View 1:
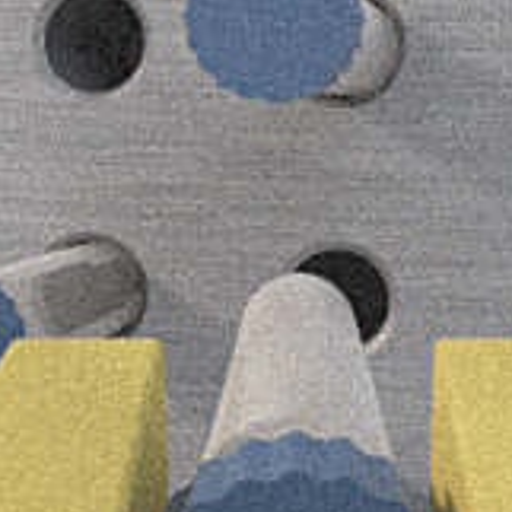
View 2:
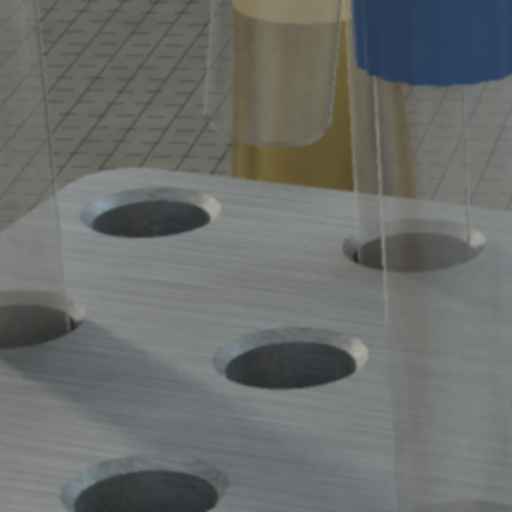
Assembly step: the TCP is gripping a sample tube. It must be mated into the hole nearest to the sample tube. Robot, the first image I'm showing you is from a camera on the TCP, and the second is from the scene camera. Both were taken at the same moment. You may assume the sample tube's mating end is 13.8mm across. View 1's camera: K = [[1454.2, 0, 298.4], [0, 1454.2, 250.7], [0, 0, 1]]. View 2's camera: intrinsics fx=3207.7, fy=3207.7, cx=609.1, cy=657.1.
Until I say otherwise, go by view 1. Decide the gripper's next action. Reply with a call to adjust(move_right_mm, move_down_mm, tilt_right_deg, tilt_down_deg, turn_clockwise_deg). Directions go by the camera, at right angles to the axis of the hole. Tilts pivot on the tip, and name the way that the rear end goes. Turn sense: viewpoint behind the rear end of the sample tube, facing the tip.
adjust(1.1, 0.2, -9, 0, 0)
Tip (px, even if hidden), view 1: (298, 328)
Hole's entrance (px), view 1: (336, 302)
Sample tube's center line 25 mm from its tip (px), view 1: (298, 363)
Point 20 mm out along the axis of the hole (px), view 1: (316, 322)
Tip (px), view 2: (266, 124)
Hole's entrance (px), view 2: (290, 357)
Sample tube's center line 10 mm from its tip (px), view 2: (273, 38)
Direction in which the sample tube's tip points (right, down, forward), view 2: [-0.13, 0.84, 0.52]
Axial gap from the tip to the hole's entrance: 27 mm
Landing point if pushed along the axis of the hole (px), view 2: (282, 355)
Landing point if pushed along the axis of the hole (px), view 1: (328, 301)
